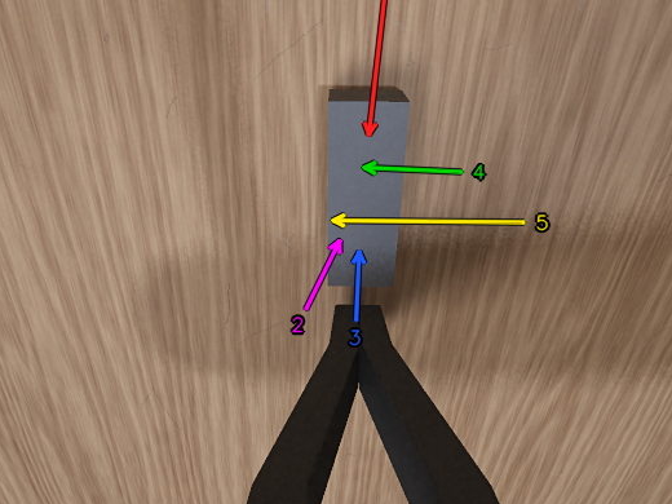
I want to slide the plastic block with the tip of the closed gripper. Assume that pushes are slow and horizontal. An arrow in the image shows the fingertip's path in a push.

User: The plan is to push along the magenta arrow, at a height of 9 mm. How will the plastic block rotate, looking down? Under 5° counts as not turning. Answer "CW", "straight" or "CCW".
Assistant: straight
